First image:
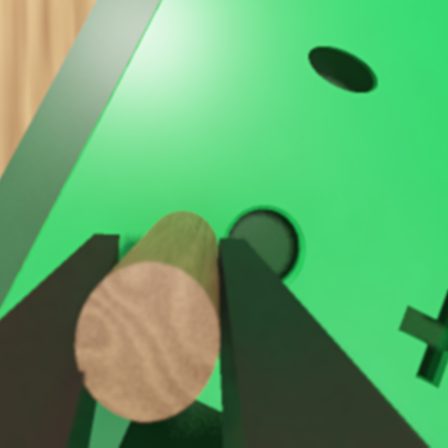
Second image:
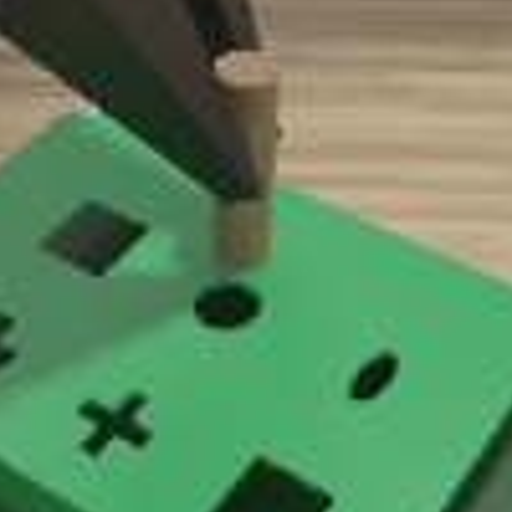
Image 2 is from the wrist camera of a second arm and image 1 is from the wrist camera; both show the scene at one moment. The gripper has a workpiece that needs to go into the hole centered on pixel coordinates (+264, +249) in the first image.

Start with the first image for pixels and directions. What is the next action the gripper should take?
Swing the workpiece's tail end 4 deg right and 4 deg down in the image, pivoting on its leading end. Shift the workpiece 15 mm right. Then push it straight in.
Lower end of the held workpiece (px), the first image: (181,249)
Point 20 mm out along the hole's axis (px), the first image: (287,283)
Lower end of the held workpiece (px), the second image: (241,250)
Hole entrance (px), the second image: (226,303)
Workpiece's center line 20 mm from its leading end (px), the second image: (244,177)
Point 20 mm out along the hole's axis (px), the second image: (220,234)
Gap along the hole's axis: 1 mm
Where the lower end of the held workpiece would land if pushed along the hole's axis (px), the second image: (241,252)
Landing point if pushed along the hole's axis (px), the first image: (181,247)
